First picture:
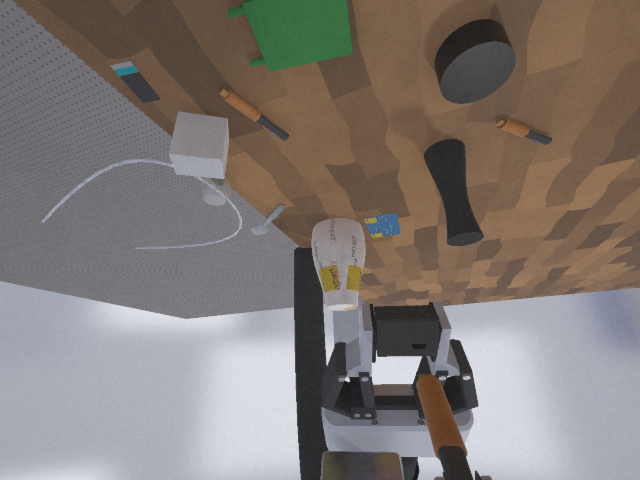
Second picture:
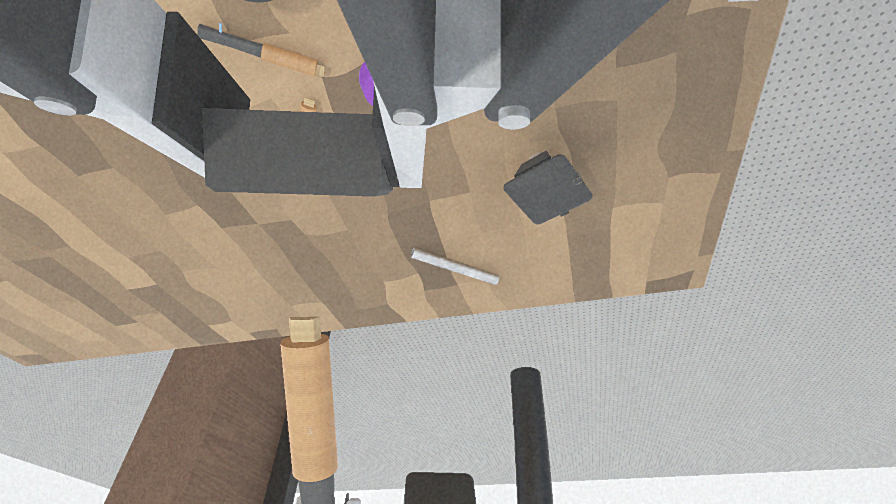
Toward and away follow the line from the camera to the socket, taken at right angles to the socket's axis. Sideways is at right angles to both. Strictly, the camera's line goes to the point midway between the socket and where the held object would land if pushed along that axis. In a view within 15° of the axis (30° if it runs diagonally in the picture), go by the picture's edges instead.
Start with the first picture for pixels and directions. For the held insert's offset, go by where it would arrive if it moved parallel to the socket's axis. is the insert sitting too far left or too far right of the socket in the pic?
too far left

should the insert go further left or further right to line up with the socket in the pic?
further right

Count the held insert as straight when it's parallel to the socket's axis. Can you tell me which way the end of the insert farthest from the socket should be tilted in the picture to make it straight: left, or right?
Right

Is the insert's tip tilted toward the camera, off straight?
No.

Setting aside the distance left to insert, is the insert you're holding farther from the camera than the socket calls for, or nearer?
Nearer
